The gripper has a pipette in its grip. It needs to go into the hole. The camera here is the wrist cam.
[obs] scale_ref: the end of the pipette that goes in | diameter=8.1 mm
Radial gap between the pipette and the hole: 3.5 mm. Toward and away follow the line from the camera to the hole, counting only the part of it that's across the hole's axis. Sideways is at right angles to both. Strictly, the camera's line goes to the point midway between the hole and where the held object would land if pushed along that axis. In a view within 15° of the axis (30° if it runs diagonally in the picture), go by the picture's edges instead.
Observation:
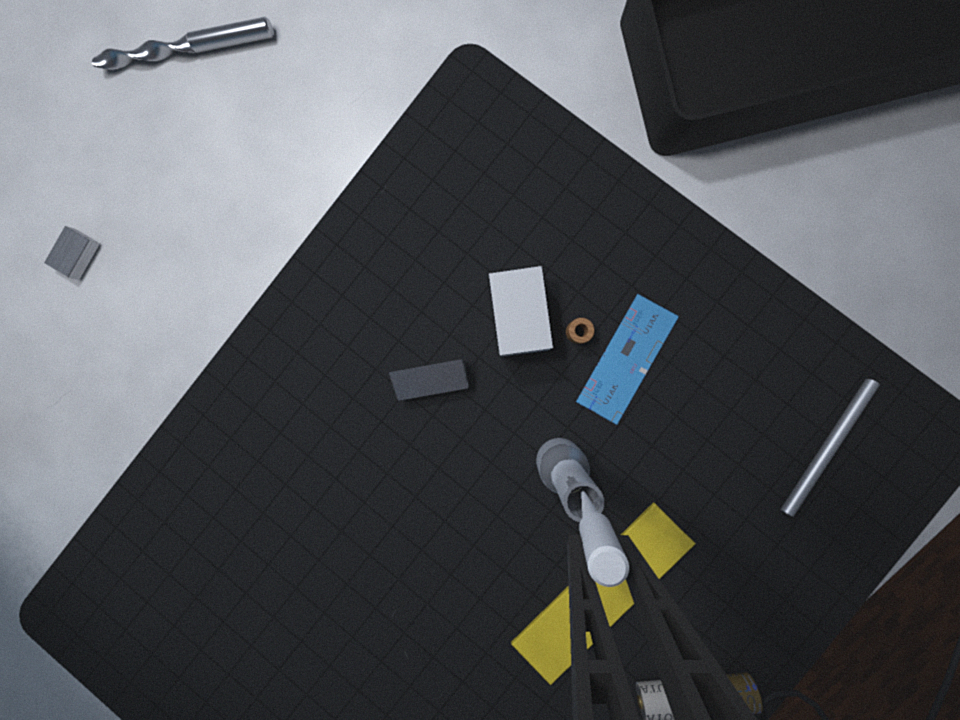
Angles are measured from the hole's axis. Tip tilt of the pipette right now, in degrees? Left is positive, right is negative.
-3°
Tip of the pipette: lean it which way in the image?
Left
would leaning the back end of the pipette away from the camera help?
yes
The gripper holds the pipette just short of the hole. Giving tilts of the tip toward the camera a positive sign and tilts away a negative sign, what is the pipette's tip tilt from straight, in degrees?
-5°
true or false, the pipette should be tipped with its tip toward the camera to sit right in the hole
true
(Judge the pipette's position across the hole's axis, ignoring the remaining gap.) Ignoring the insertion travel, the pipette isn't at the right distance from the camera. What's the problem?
It's too close to the camera.
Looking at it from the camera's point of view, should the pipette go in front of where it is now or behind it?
behind
